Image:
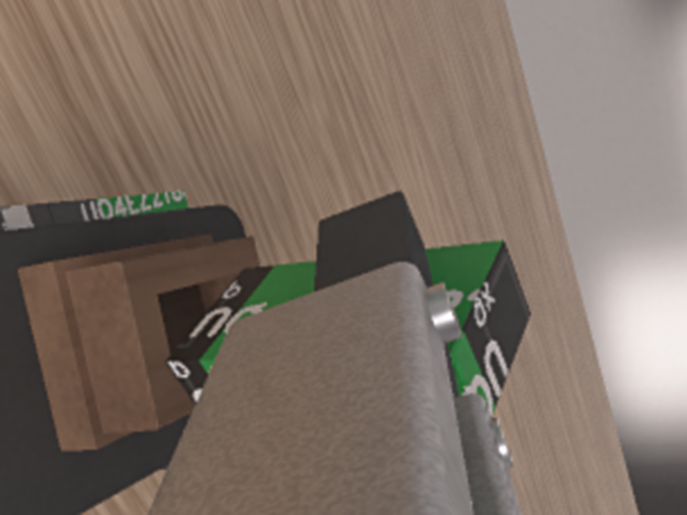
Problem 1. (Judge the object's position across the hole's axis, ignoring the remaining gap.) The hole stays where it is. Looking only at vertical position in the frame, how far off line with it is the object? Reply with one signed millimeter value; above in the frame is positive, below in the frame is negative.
-3.9 mm
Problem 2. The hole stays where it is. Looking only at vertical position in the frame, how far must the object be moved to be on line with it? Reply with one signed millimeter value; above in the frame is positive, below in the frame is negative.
+3.9 mm
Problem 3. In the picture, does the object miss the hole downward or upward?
It misses downward in the picture.
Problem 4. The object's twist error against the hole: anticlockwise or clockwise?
The twist error is anticlockwise.
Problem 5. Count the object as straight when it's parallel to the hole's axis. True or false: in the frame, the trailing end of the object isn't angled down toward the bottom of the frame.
False
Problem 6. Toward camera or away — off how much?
9.0 mm toward the camera.
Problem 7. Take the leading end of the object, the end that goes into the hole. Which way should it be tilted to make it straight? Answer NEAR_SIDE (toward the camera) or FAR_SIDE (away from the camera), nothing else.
NEAR_SIDE
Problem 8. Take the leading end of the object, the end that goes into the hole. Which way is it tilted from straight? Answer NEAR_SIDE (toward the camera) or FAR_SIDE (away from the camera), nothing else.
FAR_SIDE
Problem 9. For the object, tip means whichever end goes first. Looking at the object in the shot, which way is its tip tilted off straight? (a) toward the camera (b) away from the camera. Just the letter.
b
